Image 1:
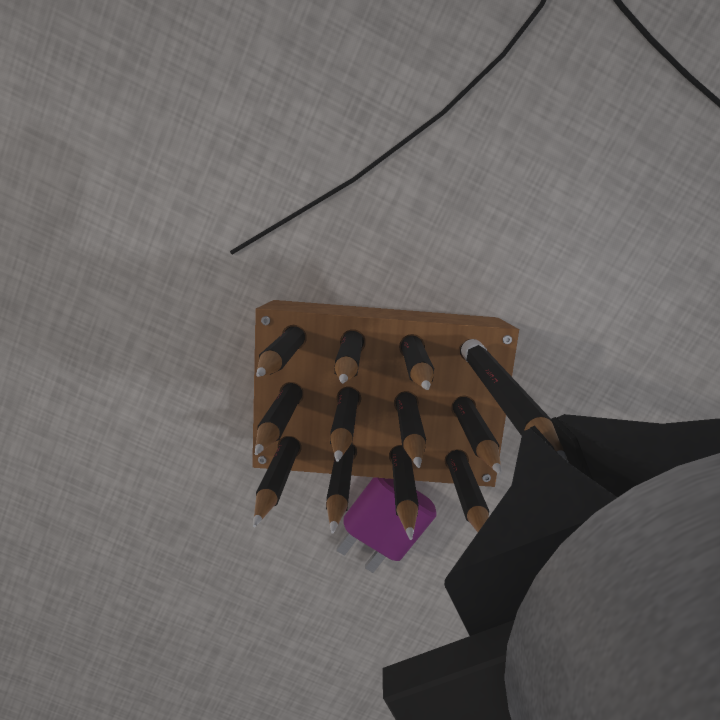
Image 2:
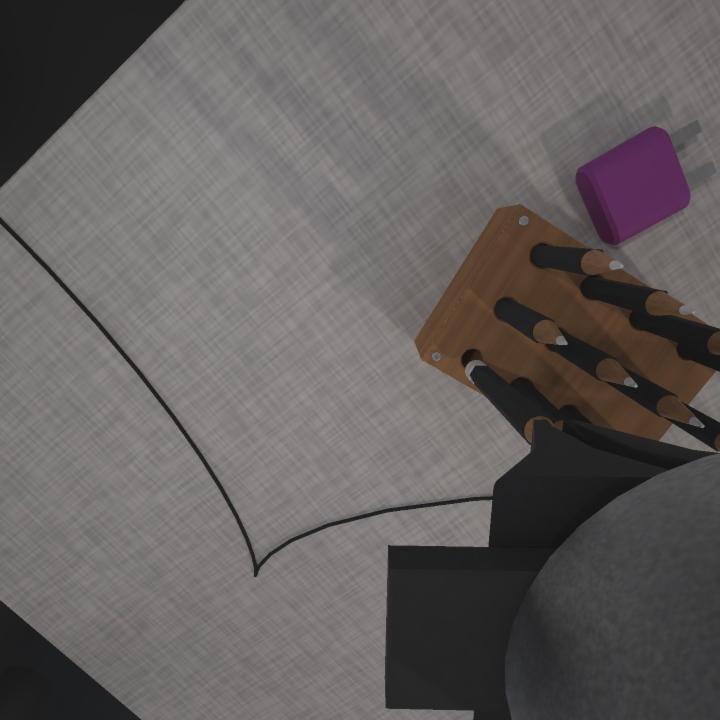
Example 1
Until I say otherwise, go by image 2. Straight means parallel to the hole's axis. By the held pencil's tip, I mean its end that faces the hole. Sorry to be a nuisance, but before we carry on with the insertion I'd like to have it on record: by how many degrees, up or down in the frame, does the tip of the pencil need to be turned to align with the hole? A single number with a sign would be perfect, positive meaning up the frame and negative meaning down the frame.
+4.7°

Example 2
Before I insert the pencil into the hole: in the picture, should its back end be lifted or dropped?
Dropped

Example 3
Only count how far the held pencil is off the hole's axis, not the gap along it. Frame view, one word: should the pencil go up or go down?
up
